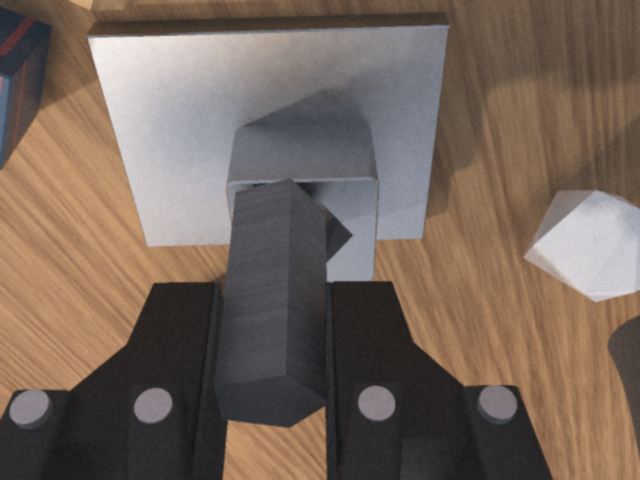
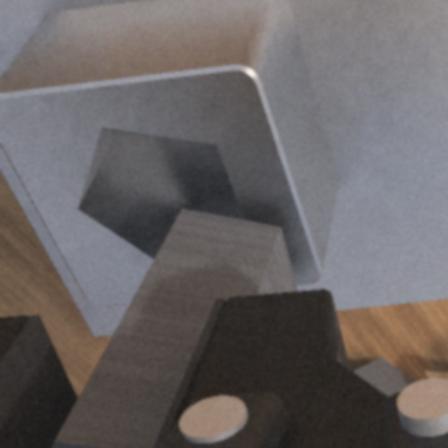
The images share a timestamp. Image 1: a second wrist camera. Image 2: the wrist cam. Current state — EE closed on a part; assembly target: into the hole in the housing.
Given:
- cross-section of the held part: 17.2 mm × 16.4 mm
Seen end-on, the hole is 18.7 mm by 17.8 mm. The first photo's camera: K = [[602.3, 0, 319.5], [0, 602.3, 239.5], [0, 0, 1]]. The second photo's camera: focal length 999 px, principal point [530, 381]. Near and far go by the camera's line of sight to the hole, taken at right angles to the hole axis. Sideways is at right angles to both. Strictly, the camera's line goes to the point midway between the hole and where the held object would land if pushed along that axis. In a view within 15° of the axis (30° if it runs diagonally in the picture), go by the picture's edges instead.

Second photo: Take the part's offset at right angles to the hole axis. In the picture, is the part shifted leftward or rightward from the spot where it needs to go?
It's shifted rightward.

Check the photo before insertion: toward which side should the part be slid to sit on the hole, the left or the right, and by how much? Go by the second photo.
The left, 9.1 mm

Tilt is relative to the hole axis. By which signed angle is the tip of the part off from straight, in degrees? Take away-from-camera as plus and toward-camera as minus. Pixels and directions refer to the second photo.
+6.0°

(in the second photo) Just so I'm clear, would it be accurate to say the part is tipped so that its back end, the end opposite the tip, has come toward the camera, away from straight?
Yes

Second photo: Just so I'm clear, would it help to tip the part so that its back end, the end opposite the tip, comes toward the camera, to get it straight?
No

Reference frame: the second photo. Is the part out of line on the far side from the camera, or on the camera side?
On the far side from the camera, 4.7 mm.

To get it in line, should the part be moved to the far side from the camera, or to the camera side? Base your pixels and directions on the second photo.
To the camera side, 4.7 mm.

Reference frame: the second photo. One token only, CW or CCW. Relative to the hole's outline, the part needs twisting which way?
CCW

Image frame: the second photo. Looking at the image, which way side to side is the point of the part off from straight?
Right

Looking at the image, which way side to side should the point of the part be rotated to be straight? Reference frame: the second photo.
Left
